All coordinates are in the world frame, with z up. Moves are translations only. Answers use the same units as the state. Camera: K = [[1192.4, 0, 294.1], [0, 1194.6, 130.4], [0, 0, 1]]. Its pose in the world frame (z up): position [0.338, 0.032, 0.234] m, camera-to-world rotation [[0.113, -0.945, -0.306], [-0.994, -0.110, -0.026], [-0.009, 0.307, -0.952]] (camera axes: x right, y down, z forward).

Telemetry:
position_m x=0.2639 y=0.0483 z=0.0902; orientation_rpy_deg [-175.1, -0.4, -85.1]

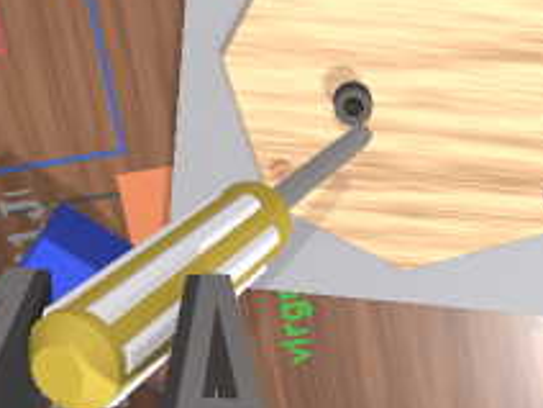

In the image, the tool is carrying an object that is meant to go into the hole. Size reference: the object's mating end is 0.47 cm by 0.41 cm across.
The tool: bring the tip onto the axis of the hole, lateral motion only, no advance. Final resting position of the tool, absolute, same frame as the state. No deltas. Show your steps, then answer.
Now at x=0.2639 y=0.0483 z=0.0902
Move by x=-0.0069 y=-0.0006 z=0.0000
x: 0.2639 - 0.0069 = 0.2570
y: 0.0483 - 0.0006 = 0.0477
z: 0.0902 + 0.0000 = 0.0902
Final answer: x=0.2570 y=0.0477 z=0.0902

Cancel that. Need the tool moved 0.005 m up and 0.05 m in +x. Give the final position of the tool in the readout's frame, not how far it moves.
x=0.3139 y=0.0483 z=0.0952

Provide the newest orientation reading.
[-175.1, -0.4, -85.1]
